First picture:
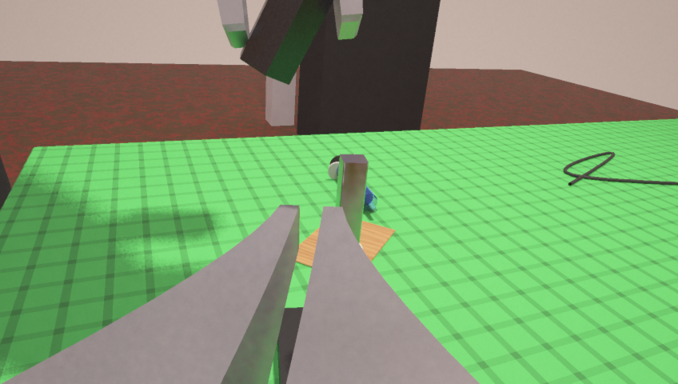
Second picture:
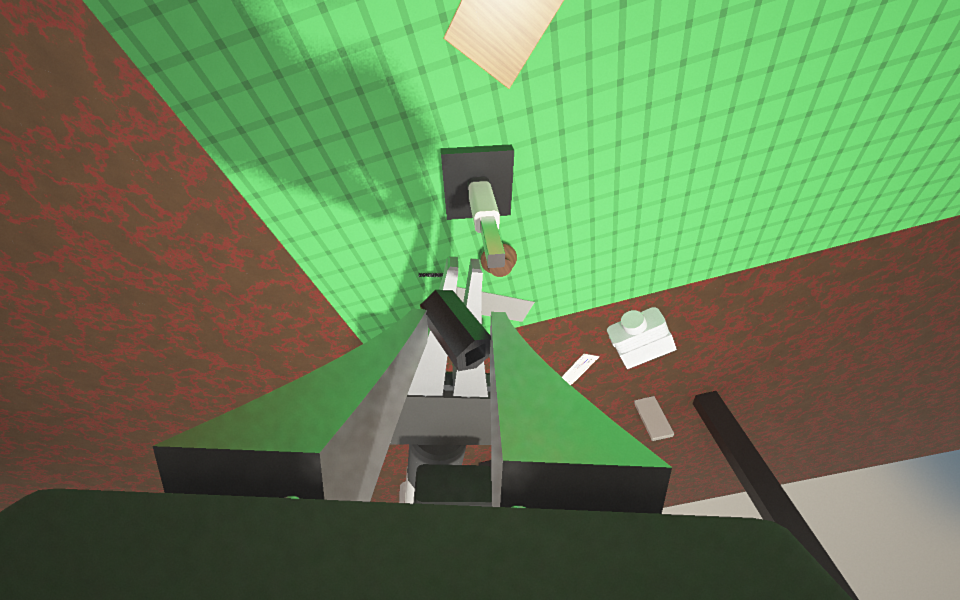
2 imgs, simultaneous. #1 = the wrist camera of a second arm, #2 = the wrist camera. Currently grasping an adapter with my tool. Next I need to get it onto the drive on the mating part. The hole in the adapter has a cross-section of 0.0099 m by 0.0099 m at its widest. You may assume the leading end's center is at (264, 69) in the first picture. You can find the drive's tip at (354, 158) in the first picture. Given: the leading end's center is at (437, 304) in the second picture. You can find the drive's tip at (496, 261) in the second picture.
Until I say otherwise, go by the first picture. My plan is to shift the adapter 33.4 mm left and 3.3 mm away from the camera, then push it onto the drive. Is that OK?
Not yet. That move goes the wrong way. Swing the adapter's tail end 25° left and 2° towards the camera, pivoting on its leading end. Move the adapter 33.4 mm right and 3.3 mm away from the camera. Then slide it straight on.
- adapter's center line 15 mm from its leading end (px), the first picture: (285, 28)
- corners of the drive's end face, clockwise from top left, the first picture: (339, 153), (363, 154), (369, 163), (343, 162)
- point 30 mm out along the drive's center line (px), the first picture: (362, 77)
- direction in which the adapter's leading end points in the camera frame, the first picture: [-0.50, 0.81, 0.31]
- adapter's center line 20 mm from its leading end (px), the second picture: (457, 331)
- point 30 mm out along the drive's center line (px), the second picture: (505, 298)
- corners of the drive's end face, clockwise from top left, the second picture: (488, 254), (505, 253), (504, 266), (488, 268)
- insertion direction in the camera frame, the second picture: [-0.12, -0.69, 0.71]
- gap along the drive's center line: 30.8 mm
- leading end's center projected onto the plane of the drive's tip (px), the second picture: (435, 264)
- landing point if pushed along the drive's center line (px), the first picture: (263, 155)
